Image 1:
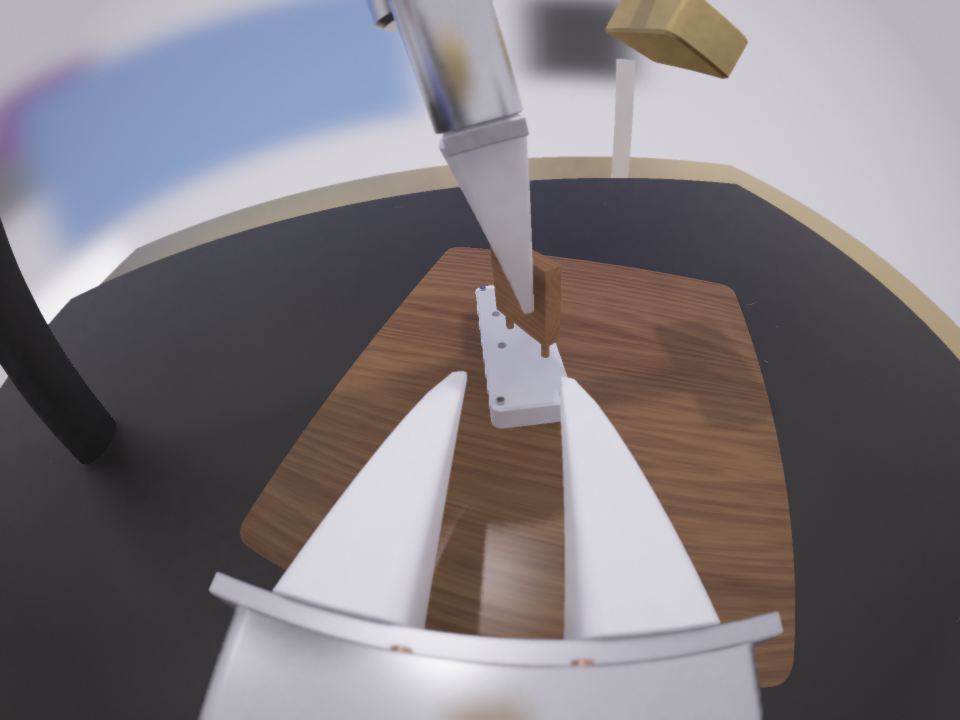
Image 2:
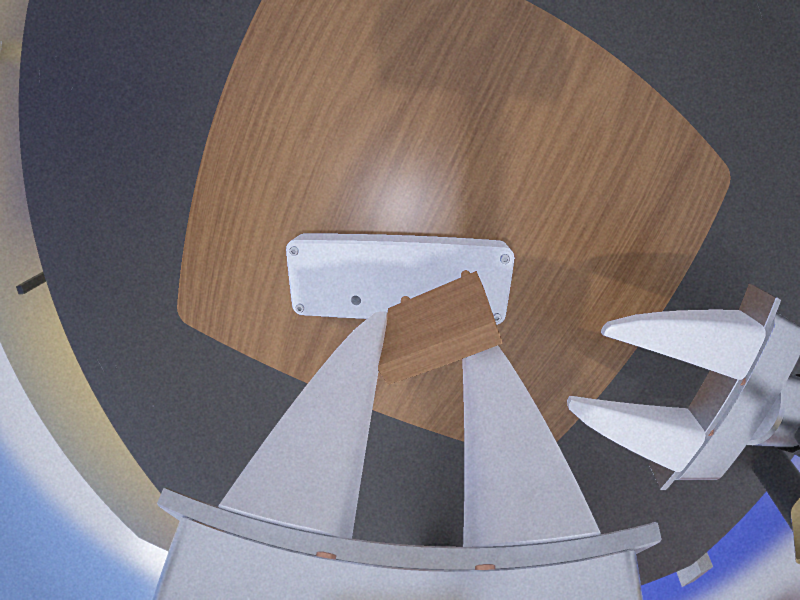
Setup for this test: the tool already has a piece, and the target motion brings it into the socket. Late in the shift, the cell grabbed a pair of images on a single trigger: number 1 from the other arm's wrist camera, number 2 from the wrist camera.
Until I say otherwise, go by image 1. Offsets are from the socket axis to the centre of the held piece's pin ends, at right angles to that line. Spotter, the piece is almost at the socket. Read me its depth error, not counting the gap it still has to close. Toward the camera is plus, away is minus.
+23 mm
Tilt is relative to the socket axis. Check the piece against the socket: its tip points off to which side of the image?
Right
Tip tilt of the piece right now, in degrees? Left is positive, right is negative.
-2°
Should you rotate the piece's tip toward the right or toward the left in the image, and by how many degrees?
Toward the left, 2°
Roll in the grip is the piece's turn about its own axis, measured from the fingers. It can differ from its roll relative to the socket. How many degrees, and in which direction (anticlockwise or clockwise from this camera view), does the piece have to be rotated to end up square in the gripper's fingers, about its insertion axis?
28°, clockwise
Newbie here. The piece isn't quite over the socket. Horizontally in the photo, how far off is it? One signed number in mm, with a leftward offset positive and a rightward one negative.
-17 mm
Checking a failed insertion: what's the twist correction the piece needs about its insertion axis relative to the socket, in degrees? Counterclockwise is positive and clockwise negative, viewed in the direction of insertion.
-28°
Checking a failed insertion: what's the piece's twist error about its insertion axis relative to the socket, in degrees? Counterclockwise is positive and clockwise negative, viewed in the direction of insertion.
28°
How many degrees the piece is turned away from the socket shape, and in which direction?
28° counterclockwise
